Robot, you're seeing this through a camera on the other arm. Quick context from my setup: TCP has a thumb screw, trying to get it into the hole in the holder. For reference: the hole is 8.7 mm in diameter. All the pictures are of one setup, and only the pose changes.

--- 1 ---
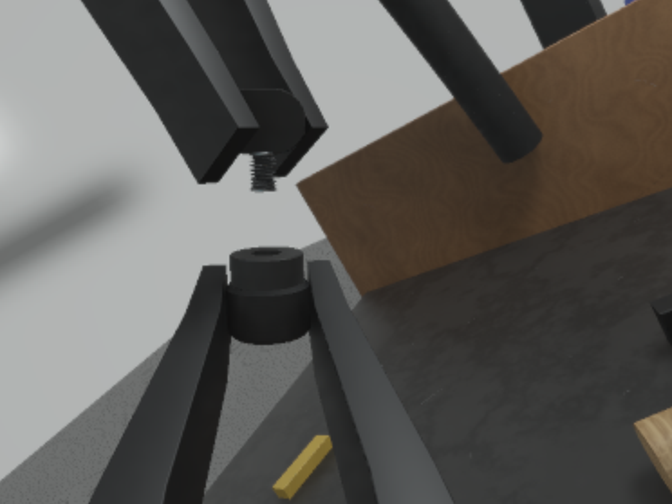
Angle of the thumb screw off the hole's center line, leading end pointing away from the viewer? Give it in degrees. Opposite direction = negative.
0.0
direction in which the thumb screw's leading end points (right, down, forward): [0.02, 0.98, 0.19]

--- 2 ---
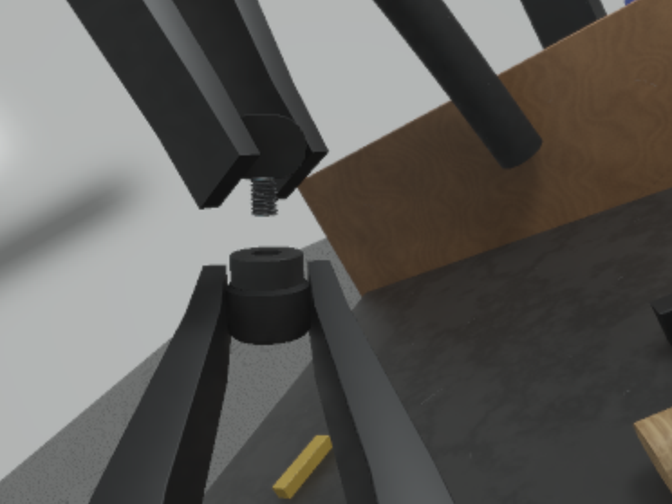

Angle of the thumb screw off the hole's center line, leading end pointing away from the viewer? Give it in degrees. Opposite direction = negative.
0.0
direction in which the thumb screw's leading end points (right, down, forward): [0.02, 0.98, 0.19]

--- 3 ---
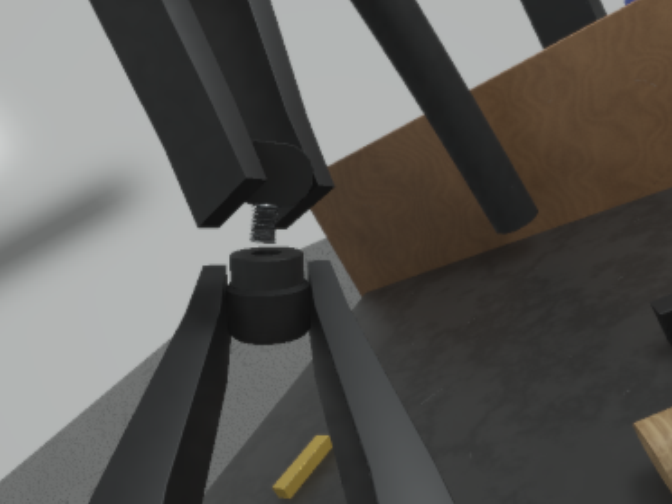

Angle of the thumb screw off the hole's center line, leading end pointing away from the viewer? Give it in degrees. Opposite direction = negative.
-3.9
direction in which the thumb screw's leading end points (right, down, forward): [-0.10, 0.99, 0.11]

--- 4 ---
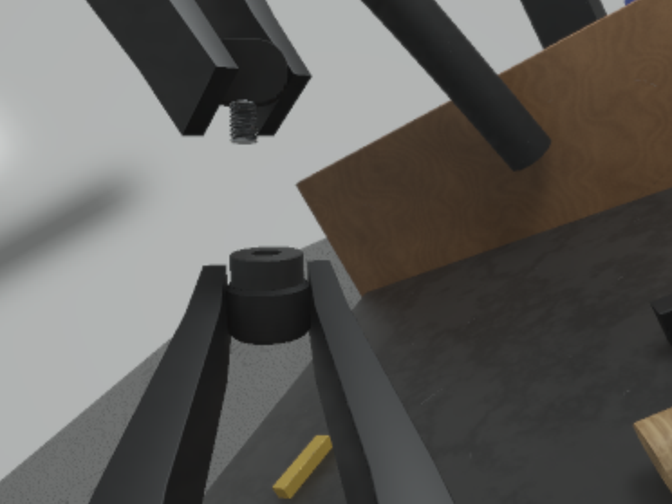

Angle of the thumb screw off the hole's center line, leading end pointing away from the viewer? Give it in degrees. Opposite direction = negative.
-8.4
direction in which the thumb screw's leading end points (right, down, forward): [0.01, 1.00, 0.04]

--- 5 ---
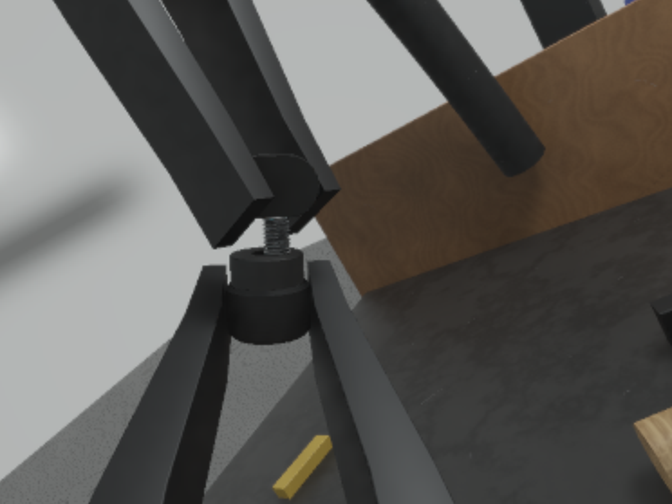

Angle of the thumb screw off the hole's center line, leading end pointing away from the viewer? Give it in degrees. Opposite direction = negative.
-0.1
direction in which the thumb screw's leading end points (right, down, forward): [0.03, 0.98, 0.19]

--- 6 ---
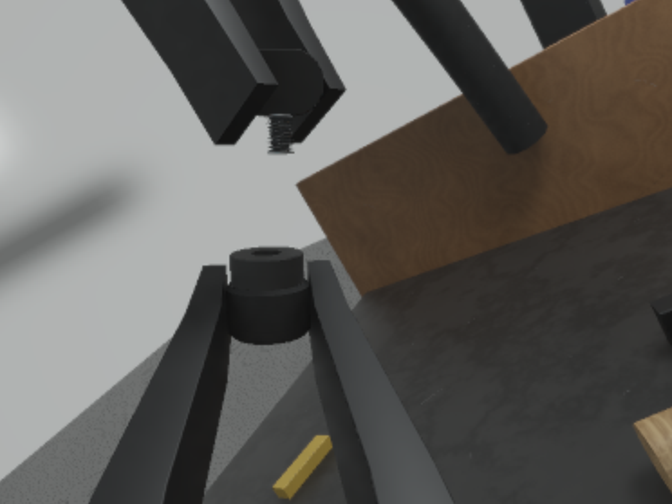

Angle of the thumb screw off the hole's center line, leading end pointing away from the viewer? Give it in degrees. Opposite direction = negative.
0.0
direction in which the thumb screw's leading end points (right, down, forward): [0.02, 0.98, 0.19]

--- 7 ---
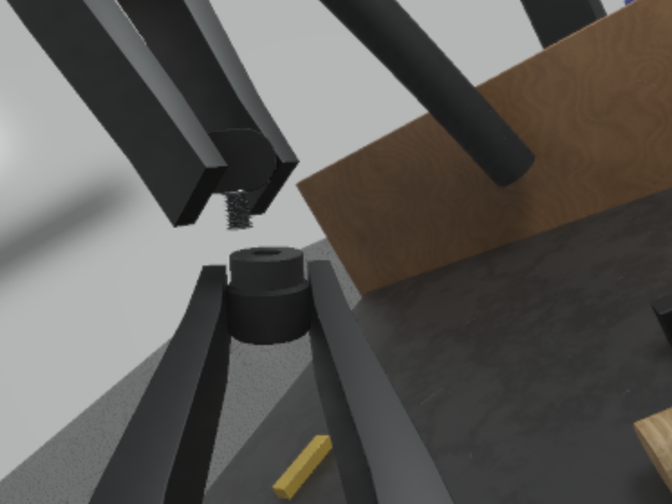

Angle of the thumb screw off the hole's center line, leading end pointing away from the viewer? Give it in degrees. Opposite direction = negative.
-4.7
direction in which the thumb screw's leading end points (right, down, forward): [0.11, 0.99, 0.12]

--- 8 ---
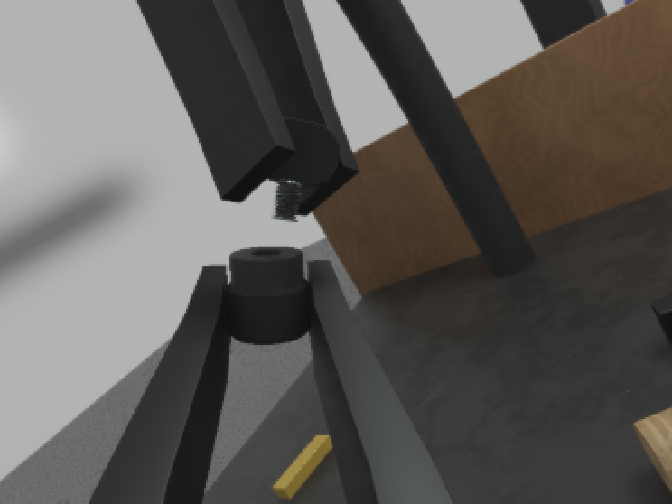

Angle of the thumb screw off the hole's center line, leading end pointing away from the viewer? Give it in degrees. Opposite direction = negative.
-9.1
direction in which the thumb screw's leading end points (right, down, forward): [-0.15, 0.99, 0.02]
